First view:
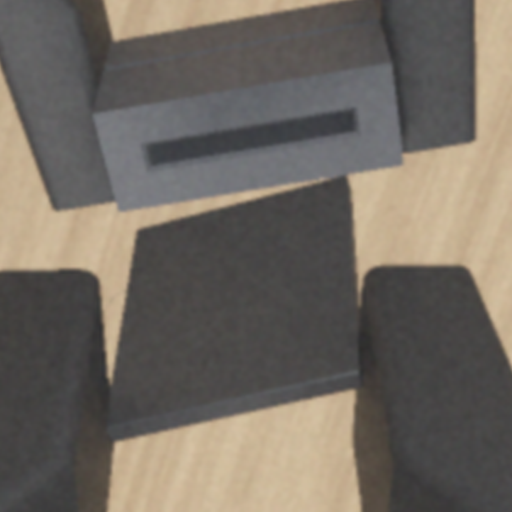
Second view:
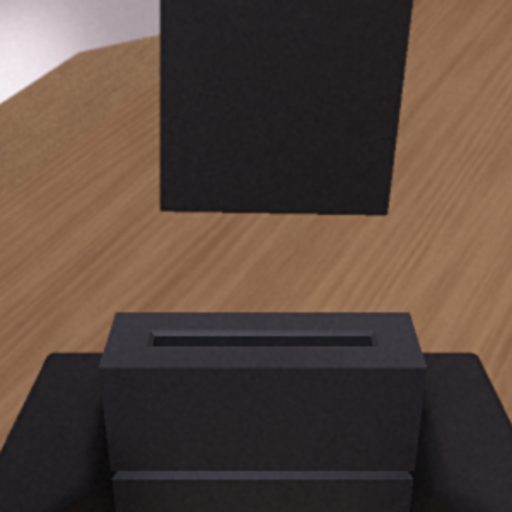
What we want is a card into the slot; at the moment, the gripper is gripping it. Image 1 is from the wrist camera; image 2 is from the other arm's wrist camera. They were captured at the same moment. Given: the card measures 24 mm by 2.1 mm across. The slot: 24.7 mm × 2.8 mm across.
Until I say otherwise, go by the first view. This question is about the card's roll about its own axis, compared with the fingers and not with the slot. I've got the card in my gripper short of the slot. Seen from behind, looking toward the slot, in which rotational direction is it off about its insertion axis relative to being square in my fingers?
Counter-clockwise
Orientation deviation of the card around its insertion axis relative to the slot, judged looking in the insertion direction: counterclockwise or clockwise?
counterclockwise
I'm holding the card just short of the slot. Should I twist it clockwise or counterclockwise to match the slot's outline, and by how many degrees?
Clockwise, 8 degrees.
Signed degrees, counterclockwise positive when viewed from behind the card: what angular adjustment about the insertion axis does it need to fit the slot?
-8
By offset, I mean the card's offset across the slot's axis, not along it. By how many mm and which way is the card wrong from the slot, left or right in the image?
1.0 mm left
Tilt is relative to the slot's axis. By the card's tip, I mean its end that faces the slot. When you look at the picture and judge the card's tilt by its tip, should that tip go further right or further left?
The tip should go further left.
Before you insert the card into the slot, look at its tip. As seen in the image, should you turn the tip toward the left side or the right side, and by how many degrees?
The left side, 2 degrees
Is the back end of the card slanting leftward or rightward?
It slants leftward.
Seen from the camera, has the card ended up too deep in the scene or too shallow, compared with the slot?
Too deep
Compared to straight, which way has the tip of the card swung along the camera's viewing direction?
Toward the camera
